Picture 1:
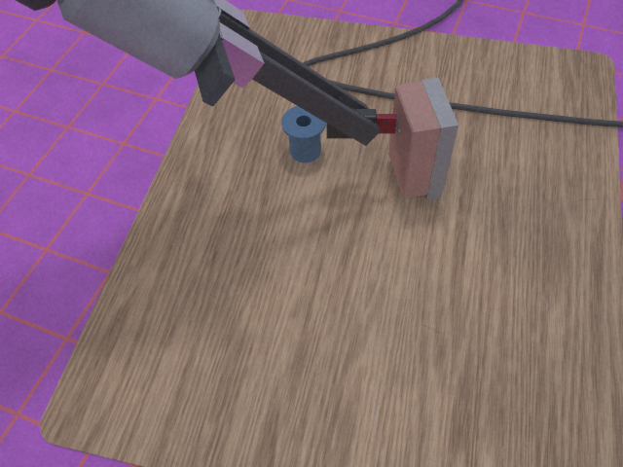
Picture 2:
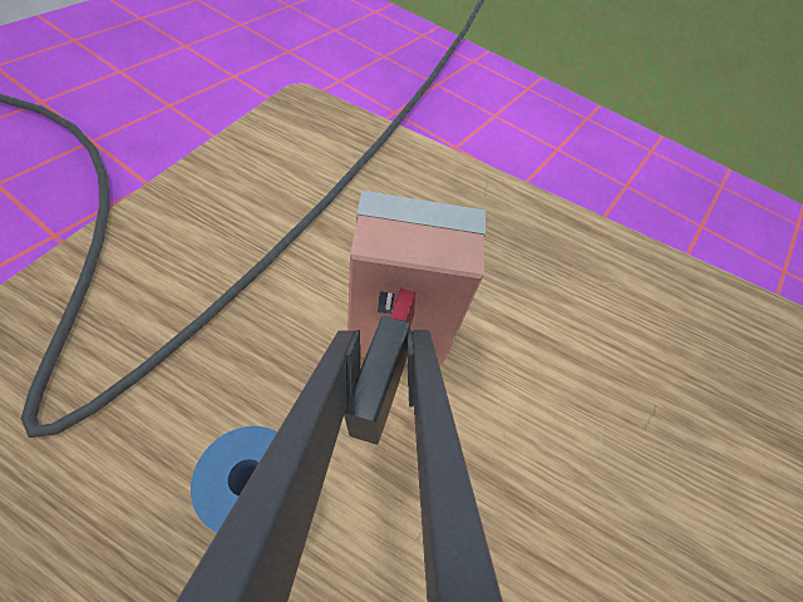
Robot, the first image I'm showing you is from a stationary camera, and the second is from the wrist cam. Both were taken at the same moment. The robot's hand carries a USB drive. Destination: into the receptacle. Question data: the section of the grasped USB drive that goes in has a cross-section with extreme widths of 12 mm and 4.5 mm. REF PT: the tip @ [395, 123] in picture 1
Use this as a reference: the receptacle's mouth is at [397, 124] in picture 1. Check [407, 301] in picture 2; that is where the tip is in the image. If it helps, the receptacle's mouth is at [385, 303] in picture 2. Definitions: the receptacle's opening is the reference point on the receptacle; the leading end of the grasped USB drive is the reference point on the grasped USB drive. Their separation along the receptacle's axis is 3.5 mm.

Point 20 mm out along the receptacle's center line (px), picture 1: [365, 129]
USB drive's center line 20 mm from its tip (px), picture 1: [361, 124]
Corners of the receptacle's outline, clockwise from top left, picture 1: [397, 114], [399, 120], [397, 134], [395, 128]
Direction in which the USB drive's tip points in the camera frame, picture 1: [1.00, 0.00, -0.02]
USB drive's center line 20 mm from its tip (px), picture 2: [387, 357]
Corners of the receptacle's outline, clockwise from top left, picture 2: [379, 291], [395, 293], [391, 314], [377, 312]
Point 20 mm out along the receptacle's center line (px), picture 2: [377, 359]
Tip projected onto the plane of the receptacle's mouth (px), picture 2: [409, 292]
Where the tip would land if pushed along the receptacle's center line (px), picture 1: [401, 123]

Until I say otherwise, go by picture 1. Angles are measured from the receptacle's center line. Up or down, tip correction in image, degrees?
Up 8.8°

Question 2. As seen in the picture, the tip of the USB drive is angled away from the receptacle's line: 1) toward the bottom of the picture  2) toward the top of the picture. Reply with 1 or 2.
1

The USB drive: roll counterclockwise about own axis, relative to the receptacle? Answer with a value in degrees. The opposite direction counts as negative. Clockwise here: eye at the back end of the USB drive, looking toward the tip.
+6.8

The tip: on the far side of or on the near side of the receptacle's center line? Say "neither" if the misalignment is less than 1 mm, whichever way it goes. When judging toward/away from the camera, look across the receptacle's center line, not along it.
Near side

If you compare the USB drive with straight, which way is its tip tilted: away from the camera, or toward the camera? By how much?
Toward the camera, 6.9 degrees

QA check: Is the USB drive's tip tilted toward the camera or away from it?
The tip is tilted 6.9° toward the camera.

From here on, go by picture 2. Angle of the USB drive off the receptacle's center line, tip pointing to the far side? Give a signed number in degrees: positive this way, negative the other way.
+1.3
